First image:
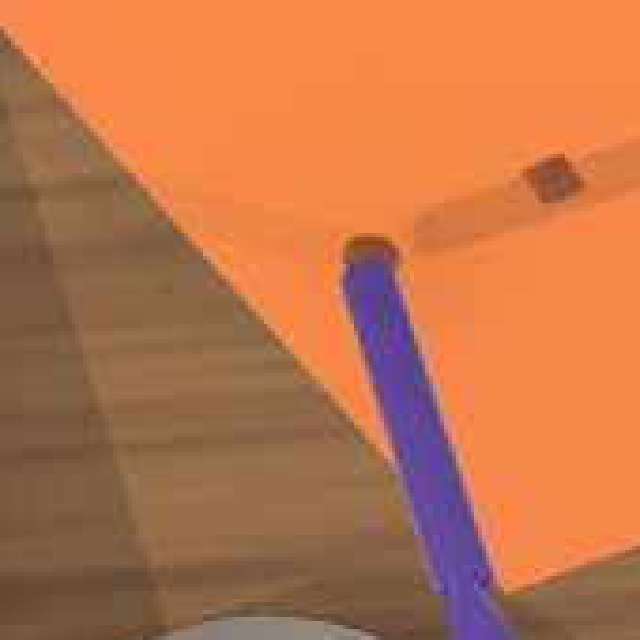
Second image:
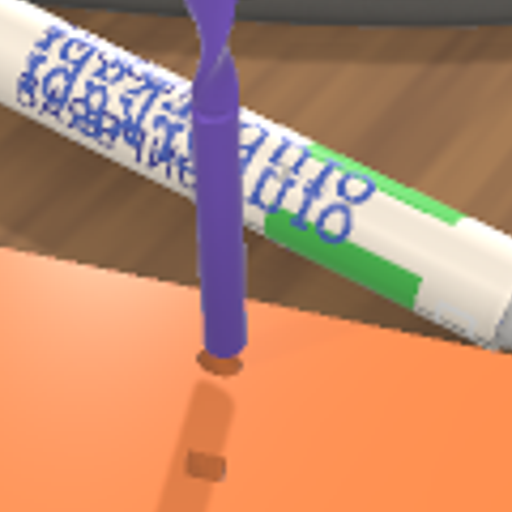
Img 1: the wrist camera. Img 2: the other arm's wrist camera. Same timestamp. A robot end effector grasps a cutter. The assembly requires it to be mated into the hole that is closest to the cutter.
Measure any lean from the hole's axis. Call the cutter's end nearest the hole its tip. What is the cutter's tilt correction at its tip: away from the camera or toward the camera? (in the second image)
The tip needs 16° toward the camera.

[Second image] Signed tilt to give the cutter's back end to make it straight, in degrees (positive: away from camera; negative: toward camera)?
+16°

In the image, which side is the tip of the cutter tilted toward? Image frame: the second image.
Right
